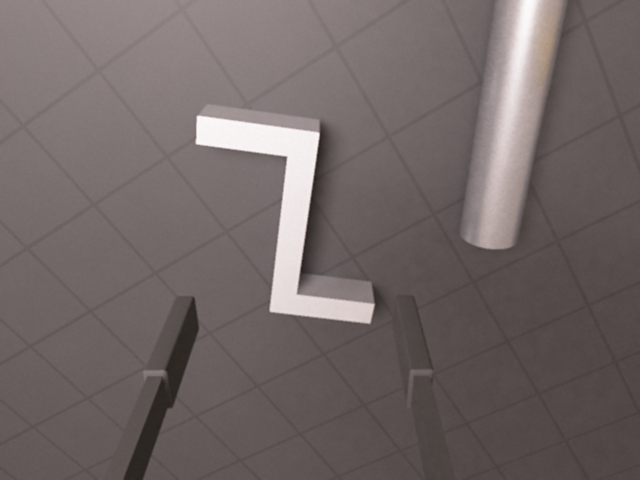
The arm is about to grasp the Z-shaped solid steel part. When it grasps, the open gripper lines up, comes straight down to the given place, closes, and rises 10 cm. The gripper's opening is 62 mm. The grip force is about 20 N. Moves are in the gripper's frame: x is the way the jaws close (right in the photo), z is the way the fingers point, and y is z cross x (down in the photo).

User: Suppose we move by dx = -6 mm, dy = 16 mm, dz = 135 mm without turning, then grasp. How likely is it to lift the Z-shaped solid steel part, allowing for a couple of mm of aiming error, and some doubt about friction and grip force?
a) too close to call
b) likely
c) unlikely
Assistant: b

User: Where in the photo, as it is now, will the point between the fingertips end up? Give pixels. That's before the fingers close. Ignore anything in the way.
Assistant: (296, 192)
